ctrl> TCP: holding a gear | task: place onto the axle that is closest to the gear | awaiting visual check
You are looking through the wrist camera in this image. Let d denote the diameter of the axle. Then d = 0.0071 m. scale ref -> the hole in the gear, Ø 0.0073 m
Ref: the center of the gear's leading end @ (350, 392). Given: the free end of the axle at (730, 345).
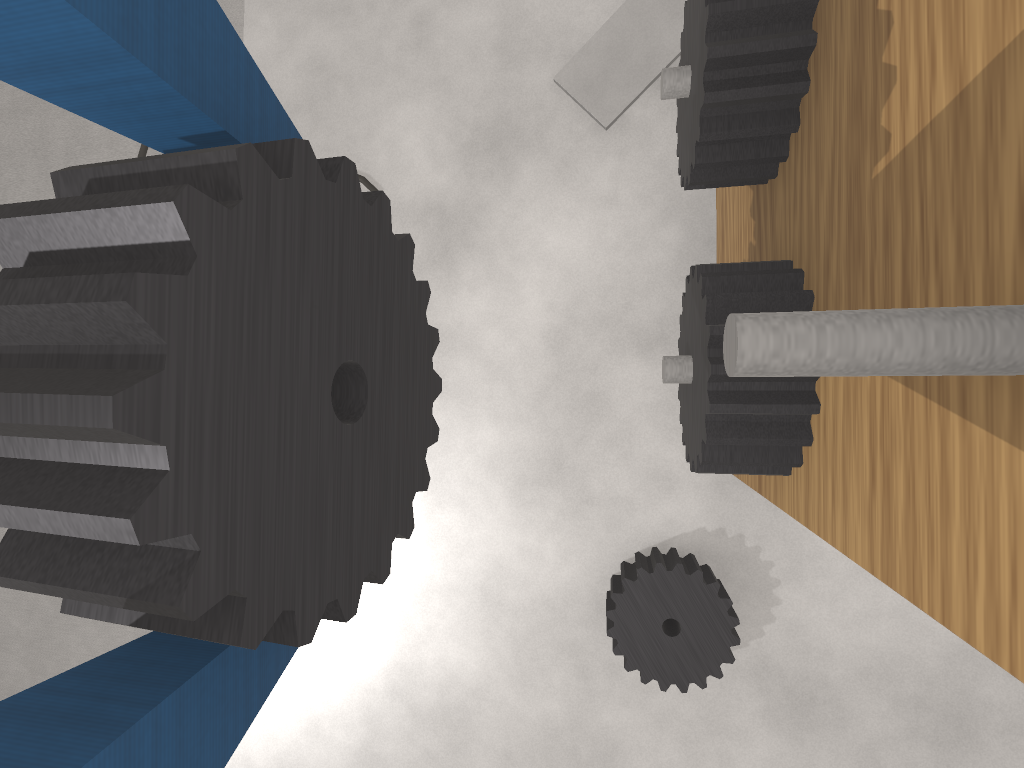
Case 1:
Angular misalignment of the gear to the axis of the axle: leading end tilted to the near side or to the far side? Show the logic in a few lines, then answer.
Leading end at (350, 392)
20 mm back along its center line: (208, 389)
If it were straight, that would be at (200, 392)
The difference has a component of 8.6 px to the far side
At about 6.55 px/mm, that's 8.6 / 6.55 = 1.3 mm
Its back end leans asin(1.3 / 20) = 4° that way, so its leading end points to the near side
=> near side
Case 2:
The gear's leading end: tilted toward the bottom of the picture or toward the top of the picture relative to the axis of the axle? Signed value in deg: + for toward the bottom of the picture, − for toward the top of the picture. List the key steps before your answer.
Leading end at (350, 392)
20 mm back along its center line: (208, 389)
If it were straight, that would be at (200, 392)
The difference has a component of 3.2 px toward the top of the picture
At about 8.13 px/mm, that's 3.2 / 8.13 = 0.4 mm
Its back end leans asin(0.4 / 20) = 1° that way, so its leading end points toward the bottom of the picture
=> +1
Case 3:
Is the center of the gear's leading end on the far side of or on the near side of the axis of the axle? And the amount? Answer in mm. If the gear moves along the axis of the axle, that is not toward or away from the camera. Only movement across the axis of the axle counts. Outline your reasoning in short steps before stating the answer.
Leading end at (350, 392), axle at (730, 345)
Gap along the axis ≈ 42.1 mm
Pushed straight on, it lands at (748, 392)
Its miss has a component of 18.5 px to the near side
Scale that way ≈ 2.4 px/mm
Offset = 18.5 / 2.4 = 7.7 mm
=> 7.7 mm to the near side
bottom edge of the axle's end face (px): (729, 377)
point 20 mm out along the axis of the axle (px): (551, 348)
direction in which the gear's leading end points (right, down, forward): [0.97, 0.02, -0.26]
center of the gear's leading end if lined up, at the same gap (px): (380, 352)
